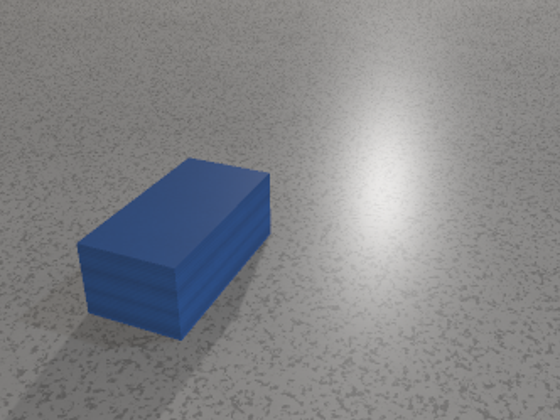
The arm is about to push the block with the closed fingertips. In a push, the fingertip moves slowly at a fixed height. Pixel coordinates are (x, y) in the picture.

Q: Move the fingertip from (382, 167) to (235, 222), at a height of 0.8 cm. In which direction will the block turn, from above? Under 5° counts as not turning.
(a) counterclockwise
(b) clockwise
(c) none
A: c
